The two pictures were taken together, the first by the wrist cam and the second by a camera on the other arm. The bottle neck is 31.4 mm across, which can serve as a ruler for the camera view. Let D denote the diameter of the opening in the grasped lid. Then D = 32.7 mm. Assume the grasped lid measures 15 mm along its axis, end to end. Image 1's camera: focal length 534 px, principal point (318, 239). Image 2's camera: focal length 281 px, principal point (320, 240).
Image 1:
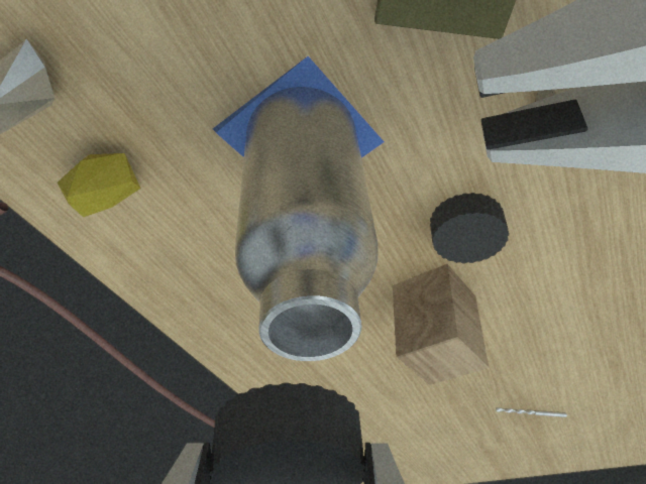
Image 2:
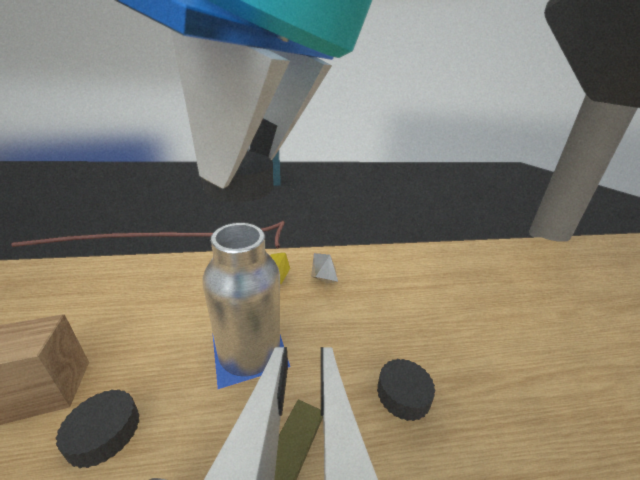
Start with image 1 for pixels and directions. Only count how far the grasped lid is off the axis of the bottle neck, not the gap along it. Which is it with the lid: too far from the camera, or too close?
Too far from the camera, 1 mm.
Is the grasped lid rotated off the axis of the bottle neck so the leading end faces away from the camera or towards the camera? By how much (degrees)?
0°
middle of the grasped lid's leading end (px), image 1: (288, 423)
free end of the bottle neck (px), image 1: (310, 332)
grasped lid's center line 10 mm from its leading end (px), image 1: (288, 459)
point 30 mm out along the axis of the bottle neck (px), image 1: (314, 423)
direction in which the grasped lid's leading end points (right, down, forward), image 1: [-0.05, -0.67, 0.74]
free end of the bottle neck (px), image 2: (238, 236)
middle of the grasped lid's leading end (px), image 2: (239, 186)
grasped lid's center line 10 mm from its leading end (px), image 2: (237, 169)
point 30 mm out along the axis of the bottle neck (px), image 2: (233, 190)
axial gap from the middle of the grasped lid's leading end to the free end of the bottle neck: 29 mm
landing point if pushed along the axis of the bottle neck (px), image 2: (243, 230)
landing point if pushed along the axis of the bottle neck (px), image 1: (287, 334)
